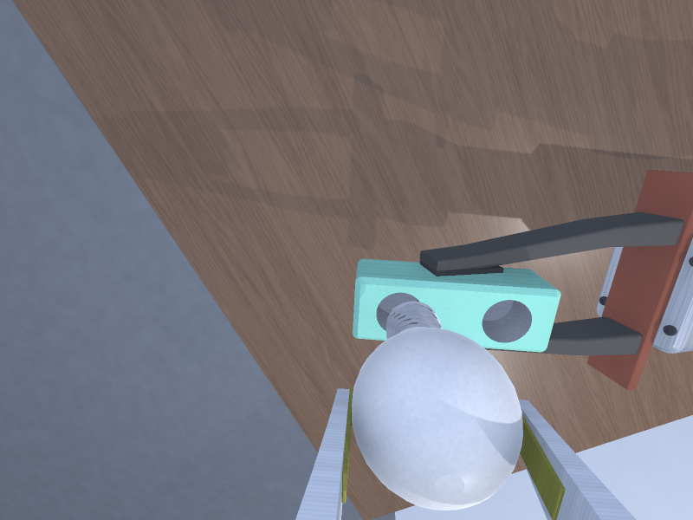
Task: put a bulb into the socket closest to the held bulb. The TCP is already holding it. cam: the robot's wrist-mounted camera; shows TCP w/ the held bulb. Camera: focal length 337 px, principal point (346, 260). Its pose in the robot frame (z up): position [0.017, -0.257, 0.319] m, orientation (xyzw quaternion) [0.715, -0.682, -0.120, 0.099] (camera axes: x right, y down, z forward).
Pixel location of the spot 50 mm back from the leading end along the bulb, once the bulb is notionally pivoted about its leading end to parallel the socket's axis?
(443, 460)

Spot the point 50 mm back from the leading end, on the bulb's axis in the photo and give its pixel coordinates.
(443, 460)

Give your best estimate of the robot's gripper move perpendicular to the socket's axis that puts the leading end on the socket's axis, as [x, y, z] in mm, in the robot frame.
[-5.4, 2.1, -0.1]

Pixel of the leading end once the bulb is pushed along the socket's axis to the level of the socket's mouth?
(406, 301)

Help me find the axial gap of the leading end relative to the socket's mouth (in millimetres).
16.5 mm

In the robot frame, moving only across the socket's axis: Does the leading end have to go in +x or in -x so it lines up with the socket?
-x

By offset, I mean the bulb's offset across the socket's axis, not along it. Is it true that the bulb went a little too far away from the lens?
No

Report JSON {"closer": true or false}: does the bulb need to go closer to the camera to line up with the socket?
{"closer": false}

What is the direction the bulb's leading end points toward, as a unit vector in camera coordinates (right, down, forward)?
[0.07, -0.31, 0.95]

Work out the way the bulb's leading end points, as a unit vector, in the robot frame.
[0.01, -0.04, -1.00]

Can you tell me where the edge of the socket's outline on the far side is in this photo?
(404, 334)

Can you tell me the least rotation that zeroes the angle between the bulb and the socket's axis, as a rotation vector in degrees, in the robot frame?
[0, 0, 0]

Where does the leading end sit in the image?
(412, 323)

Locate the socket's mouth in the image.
(399, 314)

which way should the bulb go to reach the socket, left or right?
left

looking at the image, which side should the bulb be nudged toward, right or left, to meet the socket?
left

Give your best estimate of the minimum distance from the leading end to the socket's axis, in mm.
5.8 mm
